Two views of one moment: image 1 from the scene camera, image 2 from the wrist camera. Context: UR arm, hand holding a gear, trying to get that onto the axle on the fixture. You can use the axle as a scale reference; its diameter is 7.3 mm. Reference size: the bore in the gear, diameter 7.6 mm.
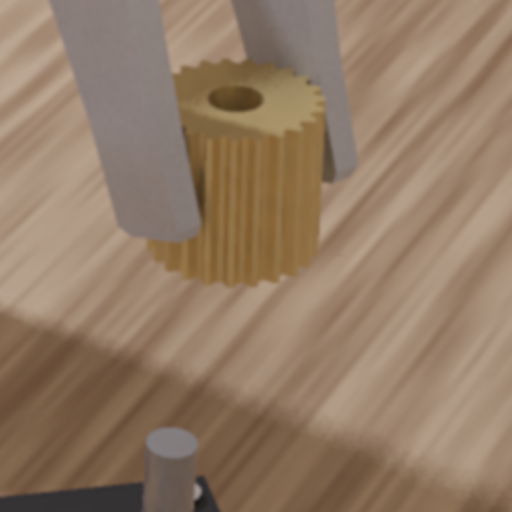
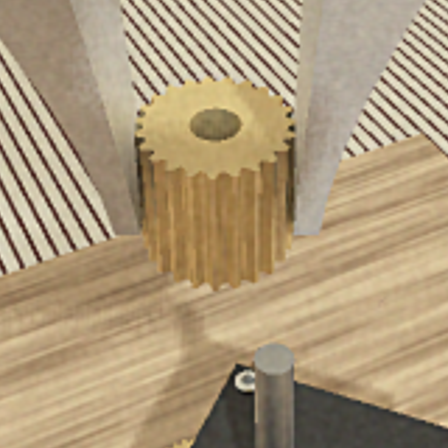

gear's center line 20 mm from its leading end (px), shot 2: [215, 138]
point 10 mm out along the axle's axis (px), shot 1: [176, 384]
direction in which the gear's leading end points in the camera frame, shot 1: [0.05, 0.87, 0.48]
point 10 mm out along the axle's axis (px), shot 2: [273, 319]
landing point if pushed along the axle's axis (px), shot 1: [218, 421]
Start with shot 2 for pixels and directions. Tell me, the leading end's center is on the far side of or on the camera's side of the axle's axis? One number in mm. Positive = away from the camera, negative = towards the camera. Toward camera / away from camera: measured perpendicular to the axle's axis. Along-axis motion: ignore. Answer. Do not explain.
0
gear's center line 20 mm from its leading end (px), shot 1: [235, 115]
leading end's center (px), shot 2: [218, 235]
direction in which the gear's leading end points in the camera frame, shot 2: [0.00, 0.75, 0.67]
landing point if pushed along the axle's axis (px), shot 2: [224, 361]
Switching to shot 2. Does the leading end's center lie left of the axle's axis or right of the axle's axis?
left
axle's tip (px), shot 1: [172, 442]
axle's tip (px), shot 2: [274, 358]
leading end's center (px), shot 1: [232, 242]
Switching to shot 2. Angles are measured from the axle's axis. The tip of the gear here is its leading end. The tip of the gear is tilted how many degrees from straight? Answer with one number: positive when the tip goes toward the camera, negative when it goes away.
-2.3°
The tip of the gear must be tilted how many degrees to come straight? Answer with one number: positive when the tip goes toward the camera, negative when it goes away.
+2.3°
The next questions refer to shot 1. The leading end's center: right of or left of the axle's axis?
right
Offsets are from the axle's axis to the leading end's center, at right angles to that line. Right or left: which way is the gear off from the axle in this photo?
It's off to the right.
